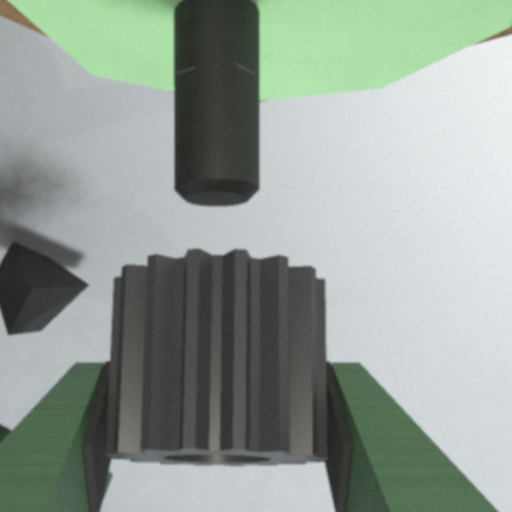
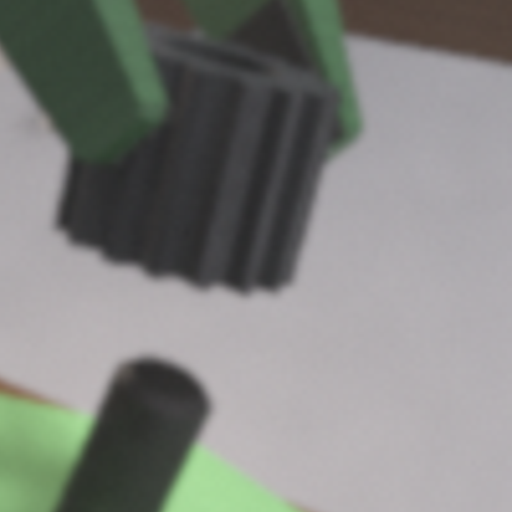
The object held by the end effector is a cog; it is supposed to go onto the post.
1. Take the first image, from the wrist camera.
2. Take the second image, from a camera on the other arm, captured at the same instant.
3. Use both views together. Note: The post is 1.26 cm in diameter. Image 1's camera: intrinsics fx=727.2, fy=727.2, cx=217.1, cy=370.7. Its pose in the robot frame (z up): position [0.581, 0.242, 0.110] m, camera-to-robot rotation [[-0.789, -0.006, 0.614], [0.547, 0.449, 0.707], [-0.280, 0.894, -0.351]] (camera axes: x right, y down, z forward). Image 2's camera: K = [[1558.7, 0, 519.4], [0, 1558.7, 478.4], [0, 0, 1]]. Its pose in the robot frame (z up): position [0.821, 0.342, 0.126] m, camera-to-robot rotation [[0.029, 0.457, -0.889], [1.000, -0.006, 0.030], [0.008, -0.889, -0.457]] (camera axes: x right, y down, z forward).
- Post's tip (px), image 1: (216, 199)
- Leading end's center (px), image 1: (219, 286)
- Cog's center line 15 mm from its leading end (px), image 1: (217, 394)
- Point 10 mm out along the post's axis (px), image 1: (216, 268)
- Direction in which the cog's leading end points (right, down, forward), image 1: [0.02, -0.98, 0.20]
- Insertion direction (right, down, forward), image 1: [0.00, -1.00, -0.01]
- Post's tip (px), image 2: (169, 378)
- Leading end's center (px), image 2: (175, 251)
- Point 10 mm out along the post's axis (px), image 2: (200, 309)
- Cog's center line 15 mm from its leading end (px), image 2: (204, 129)
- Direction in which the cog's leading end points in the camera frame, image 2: [-0.30, 0.90, 0.32]
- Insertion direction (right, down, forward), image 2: [-0.46, 0.79, 0.39]
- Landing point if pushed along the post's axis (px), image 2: (134, 344)
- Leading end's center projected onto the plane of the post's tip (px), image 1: (219, 187)
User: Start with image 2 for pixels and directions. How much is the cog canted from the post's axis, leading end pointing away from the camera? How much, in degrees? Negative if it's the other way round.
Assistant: -7
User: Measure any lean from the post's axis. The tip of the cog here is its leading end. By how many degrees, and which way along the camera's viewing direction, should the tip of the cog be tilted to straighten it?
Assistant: 7° away from the camera
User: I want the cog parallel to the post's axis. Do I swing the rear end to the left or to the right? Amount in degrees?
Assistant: 10° right
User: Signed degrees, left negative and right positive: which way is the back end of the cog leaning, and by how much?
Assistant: -10°
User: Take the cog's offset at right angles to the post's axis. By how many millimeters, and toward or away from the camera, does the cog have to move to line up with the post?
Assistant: 4.7 mm toward the camera.
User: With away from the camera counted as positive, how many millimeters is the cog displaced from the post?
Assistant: 4.7 mm
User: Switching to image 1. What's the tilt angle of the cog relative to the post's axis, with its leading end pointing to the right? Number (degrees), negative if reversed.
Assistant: +1
